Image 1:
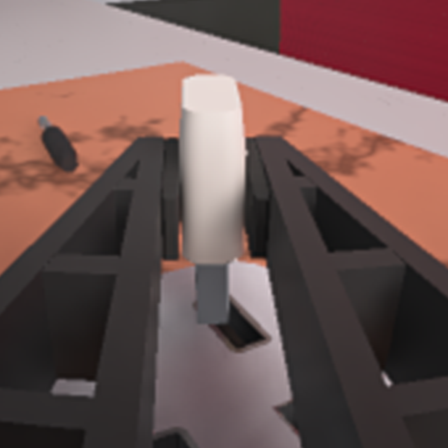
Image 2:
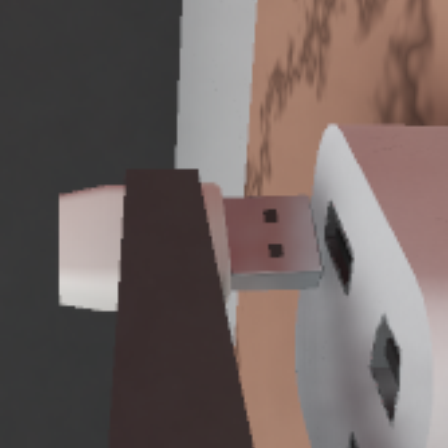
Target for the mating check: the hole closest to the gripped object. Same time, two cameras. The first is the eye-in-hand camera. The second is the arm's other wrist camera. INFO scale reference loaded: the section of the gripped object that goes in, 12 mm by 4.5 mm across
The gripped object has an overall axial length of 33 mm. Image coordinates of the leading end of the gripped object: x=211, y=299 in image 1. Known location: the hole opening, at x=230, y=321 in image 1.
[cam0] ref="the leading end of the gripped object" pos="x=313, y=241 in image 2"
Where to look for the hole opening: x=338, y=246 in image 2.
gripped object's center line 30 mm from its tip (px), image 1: x=210, y=115
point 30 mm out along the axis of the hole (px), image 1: x=237, y=136
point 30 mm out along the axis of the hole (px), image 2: x=103, y=244
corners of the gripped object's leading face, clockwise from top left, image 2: x=309, y=193, x=324, y=271, x=318, y=289, x=303, y=212
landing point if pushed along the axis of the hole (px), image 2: x=331, y=241
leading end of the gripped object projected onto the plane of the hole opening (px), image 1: x=210, y=311

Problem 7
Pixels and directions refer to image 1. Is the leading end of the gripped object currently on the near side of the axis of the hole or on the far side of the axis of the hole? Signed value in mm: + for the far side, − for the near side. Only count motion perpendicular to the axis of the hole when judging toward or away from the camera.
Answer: +2

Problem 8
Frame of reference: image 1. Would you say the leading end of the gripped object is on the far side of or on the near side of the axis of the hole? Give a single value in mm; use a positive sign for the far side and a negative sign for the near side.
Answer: +2

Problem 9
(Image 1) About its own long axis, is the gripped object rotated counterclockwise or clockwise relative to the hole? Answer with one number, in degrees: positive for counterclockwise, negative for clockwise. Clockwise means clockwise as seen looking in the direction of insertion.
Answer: -25.4

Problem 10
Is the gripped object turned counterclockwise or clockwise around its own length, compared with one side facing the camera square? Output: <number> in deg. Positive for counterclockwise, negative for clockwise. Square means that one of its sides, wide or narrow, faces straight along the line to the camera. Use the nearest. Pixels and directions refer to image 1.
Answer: +2.2

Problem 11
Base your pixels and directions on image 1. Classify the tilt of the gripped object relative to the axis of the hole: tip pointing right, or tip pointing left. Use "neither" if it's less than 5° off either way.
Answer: neither

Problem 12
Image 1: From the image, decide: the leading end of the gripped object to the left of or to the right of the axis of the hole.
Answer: left

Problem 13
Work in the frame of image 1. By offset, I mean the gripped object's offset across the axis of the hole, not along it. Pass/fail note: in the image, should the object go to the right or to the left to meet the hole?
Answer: To the right

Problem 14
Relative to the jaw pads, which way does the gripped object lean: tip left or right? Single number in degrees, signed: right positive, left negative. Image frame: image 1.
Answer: +1.1

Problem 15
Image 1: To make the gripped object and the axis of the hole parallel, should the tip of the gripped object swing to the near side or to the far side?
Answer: near side

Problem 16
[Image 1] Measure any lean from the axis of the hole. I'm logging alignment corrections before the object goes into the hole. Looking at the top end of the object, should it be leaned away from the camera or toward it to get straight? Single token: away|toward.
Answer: away
